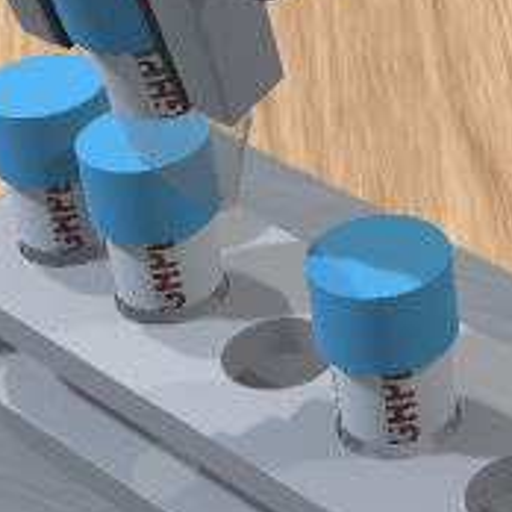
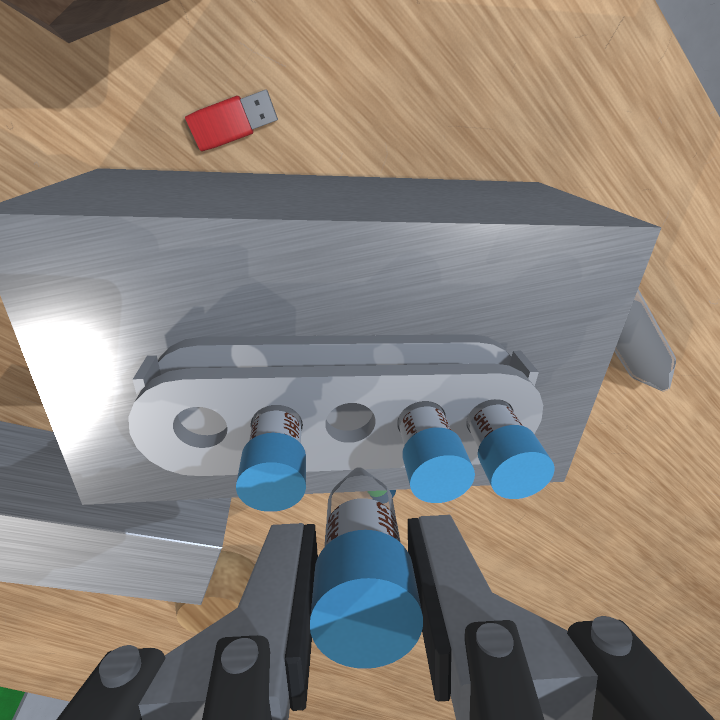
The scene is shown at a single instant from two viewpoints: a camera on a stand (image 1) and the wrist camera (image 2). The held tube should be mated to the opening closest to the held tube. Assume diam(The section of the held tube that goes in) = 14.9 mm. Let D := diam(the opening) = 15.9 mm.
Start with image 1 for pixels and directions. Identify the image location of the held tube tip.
[222, 201]
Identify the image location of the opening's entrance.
[280, 353]
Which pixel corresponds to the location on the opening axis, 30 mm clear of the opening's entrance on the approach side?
[249, 163]
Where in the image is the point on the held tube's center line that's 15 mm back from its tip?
[187, 117]
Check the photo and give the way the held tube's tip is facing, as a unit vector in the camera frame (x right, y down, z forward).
[0.17, 0.67, 0.72]
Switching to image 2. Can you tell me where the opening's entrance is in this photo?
[350, 423]
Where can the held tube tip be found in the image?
[358, 473]
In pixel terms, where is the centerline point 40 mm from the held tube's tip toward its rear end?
[365, 596]
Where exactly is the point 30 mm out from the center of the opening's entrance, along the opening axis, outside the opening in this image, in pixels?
[360, 496]
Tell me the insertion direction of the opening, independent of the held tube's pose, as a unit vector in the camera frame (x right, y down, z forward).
[-0.10, -0.51, 0.86]
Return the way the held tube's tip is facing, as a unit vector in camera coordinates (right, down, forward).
[-0.03, -0.28, 0.96]
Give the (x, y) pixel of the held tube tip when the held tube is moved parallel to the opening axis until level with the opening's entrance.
[349, 409]
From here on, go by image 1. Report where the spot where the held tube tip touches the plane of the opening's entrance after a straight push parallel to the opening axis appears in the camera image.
[251, 373]
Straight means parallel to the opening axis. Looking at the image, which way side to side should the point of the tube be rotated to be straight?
Left
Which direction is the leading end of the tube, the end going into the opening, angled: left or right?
right
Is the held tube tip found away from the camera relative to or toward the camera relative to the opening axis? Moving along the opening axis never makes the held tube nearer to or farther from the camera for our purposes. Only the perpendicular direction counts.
Toward
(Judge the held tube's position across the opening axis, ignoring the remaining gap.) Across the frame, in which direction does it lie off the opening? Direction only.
left
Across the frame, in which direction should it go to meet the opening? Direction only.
right
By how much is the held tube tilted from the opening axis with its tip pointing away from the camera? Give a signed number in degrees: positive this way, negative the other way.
12
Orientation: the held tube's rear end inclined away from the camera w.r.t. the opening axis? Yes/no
No
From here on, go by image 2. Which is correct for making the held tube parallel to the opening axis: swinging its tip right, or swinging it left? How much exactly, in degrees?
Left, 3°
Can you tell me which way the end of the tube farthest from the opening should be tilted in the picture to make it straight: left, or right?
Right
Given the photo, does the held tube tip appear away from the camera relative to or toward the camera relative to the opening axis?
Toward
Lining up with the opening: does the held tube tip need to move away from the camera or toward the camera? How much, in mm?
Away, 5.4 mm
